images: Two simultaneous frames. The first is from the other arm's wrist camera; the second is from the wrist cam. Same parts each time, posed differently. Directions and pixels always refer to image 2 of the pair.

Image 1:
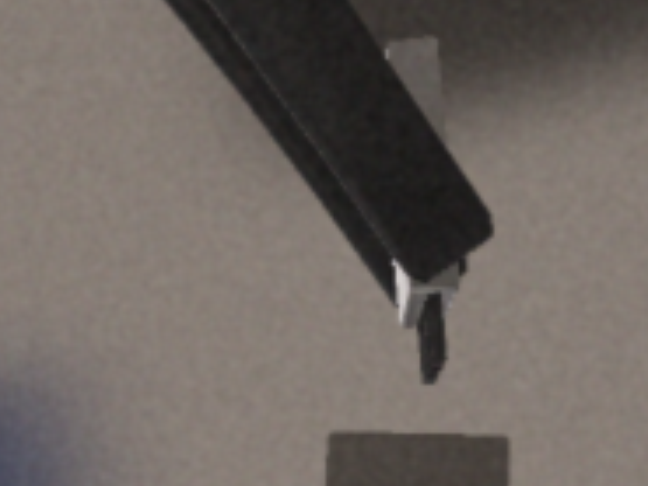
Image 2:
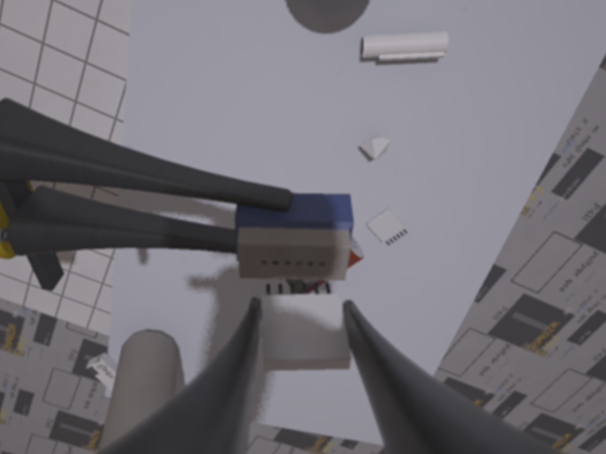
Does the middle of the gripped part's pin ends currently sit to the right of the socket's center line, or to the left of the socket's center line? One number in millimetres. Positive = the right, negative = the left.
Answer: 1.3

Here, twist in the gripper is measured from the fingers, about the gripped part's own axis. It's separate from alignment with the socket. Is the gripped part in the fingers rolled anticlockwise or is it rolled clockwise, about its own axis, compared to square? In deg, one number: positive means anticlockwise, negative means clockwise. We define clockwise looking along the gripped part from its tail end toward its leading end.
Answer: 0

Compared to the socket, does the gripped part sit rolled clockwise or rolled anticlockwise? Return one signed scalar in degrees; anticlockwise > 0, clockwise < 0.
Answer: 0

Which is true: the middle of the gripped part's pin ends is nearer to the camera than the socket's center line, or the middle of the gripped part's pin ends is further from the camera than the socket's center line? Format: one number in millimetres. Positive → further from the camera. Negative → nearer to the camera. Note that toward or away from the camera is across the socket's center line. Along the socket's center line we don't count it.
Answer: 2.5

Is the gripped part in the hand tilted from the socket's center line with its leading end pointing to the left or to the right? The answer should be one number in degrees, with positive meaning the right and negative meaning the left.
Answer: -4
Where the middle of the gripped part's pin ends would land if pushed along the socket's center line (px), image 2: (297, 269)
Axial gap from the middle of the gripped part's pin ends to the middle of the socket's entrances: 6.2 mm

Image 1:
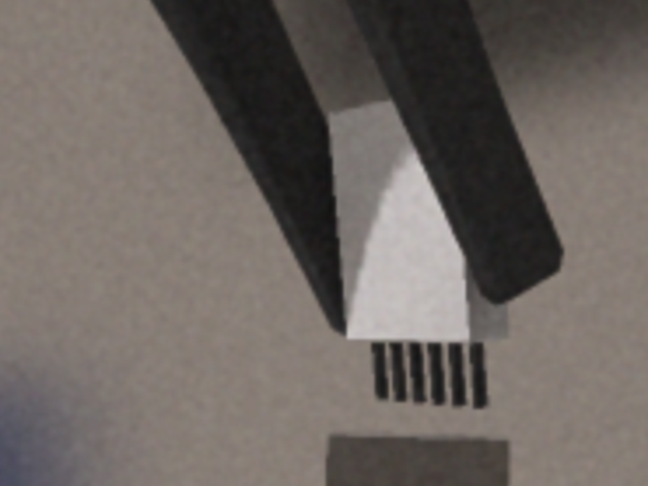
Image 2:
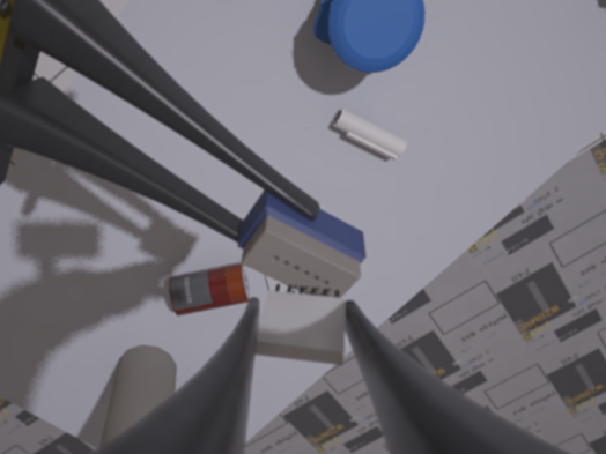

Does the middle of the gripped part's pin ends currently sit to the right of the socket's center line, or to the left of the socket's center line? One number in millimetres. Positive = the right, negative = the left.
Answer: 2.2

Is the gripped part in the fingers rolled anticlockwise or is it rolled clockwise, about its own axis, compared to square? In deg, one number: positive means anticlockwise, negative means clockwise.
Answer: -1

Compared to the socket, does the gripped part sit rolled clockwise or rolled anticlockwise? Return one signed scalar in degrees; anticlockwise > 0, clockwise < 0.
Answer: 29

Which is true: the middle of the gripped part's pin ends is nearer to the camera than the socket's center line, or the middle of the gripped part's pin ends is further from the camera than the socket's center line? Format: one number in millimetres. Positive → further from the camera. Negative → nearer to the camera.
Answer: 3.8

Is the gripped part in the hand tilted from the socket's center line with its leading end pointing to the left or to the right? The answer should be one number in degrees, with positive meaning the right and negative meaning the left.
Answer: 4
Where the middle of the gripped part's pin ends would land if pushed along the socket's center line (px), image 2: (307, 280)
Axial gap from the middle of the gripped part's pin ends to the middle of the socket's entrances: 3.4 mm

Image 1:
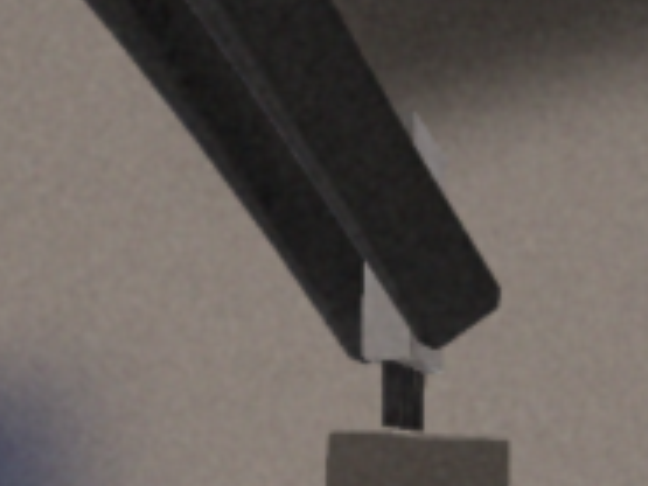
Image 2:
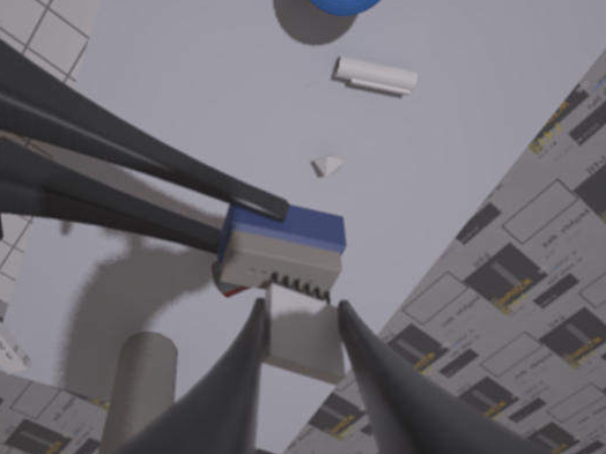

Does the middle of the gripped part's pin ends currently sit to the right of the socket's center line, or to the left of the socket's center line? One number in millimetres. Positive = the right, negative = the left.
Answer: 6.5

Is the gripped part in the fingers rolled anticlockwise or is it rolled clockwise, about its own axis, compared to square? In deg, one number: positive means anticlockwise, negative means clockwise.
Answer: -27

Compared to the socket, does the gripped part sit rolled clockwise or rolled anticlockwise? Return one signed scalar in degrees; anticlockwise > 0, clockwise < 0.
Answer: -12

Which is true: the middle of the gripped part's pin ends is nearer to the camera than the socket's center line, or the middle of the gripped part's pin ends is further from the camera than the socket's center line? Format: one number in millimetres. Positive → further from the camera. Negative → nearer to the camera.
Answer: 1.9

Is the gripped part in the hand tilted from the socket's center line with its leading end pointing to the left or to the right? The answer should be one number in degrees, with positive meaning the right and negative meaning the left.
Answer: 0
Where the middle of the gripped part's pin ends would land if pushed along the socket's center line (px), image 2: (302, 280)
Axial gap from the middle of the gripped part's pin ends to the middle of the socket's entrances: 0.9 mm

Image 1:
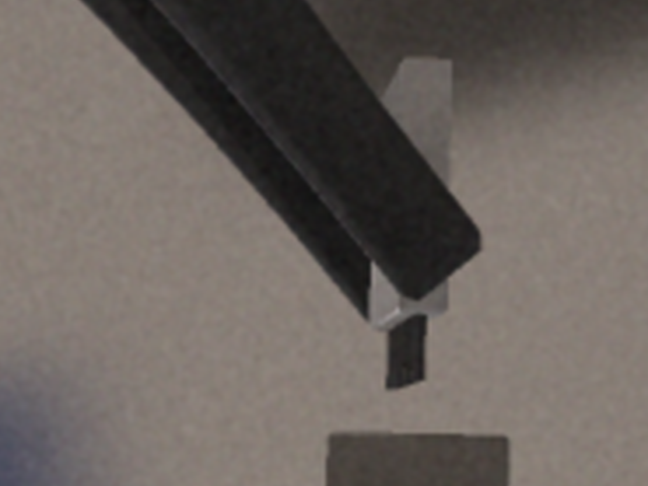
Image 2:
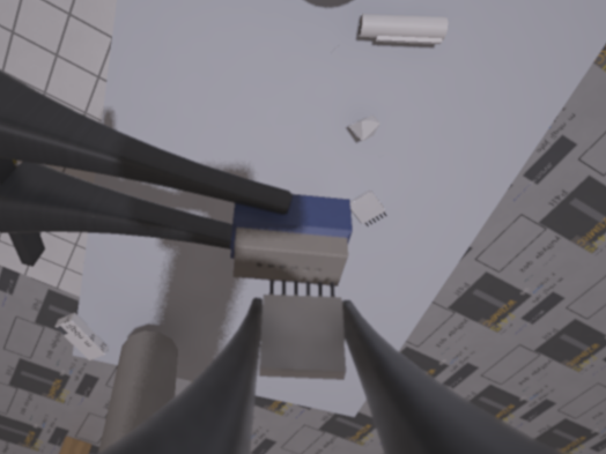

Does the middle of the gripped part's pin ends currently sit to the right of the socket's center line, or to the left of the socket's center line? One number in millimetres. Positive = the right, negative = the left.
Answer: 3.9

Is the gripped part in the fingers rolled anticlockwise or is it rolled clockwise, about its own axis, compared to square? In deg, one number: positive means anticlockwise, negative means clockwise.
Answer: 0

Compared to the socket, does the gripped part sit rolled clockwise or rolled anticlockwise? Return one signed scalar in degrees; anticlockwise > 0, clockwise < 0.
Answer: 5

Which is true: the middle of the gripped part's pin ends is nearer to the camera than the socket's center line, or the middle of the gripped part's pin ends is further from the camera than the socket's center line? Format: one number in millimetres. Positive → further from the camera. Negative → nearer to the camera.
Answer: 0.2

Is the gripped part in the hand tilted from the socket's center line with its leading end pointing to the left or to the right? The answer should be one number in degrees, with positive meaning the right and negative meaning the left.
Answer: 0
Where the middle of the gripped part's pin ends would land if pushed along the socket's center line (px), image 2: (301, 268)
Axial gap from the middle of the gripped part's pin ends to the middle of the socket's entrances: 5.1 mm

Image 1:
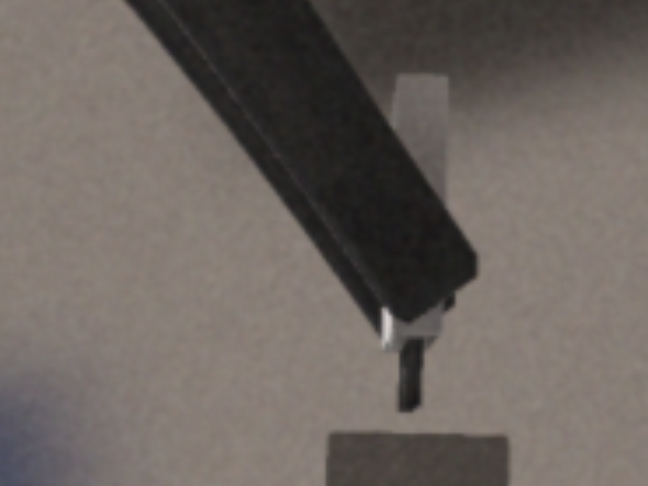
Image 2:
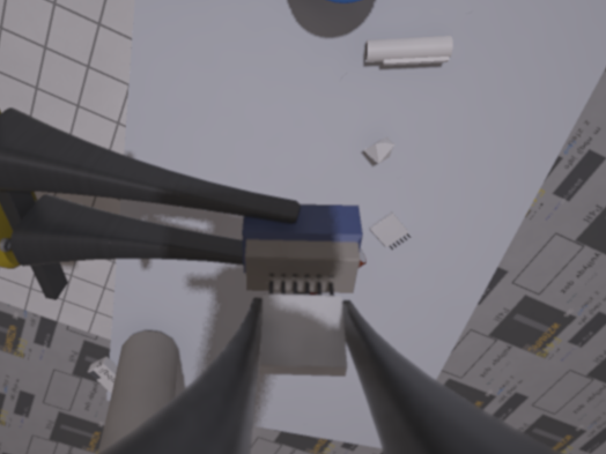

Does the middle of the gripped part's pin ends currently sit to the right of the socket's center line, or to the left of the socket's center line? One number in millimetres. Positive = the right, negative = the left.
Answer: 0.0

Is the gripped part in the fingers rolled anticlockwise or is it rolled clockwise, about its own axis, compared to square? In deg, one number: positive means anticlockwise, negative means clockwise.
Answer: 0

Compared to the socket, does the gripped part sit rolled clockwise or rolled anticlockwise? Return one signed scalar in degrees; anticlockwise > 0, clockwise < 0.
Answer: 0

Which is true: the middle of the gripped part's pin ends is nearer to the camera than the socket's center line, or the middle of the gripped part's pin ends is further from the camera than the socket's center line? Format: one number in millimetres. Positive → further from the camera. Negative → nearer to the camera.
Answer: 0.0

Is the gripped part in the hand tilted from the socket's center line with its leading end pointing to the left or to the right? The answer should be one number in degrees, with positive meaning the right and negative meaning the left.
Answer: 0
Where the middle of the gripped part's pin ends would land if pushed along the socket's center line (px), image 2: (301, 276)
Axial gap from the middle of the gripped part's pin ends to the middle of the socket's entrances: 2.6 mm

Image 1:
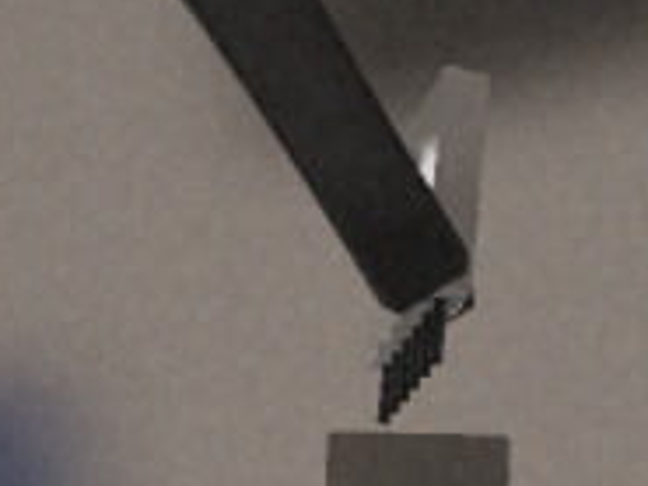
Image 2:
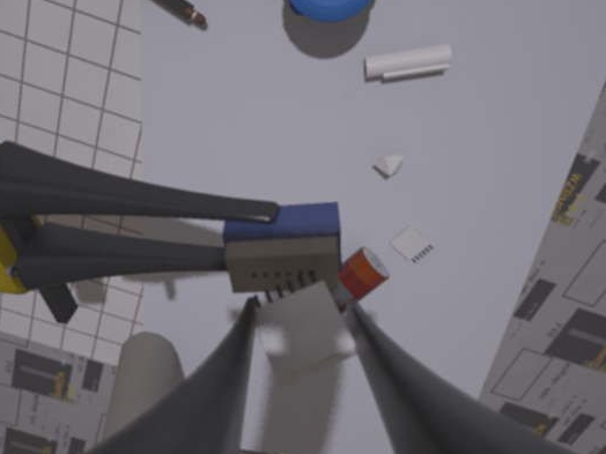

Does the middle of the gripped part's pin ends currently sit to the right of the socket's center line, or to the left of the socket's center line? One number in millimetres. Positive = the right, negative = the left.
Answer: 0.0

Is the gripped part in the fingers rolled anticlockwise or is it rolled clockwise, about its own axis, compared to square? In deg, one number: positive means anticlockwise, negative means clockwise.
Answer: 18

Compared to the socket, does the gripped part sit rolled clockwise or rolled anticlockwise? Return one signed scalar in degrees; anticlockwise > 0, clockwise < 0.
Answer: 12

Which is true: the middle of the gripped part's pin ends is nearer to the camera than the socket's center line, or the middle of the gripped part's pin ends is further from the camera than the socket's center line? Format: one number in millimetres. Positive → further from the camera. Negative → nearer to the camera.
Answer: -0.2

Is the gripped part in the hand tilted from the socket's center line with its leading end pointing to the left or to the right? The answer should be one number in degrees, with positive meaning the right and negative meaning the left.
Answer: -19
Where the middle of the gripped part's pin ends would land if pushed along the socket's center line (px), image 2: (282, 274)
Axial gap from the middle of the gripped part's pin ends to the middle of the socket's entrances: 4.1 mm
